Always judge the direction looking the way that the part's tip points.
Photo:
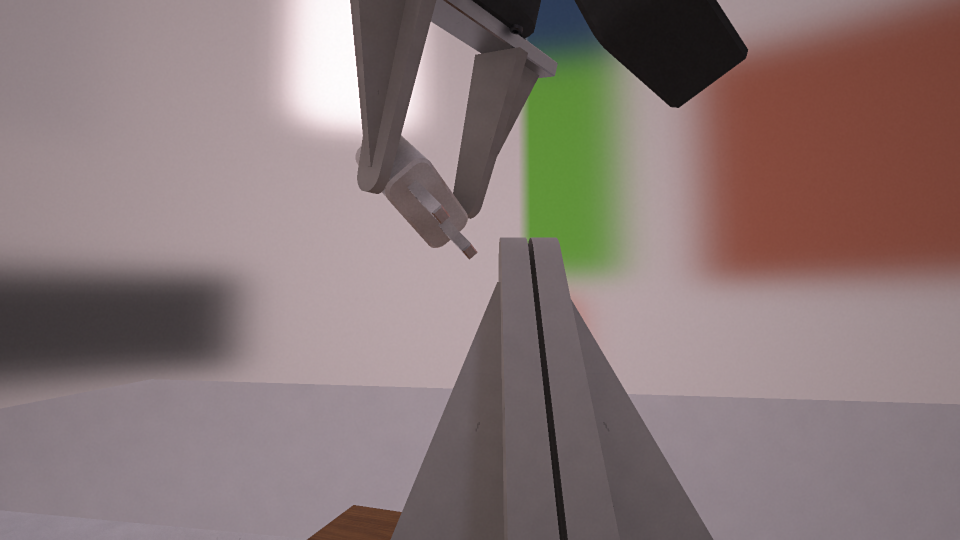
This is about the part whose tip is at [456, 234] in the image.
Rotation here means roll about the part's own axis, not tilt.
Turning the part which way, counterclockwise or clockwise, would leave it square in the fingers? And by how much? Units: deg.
28 degrees clockwise
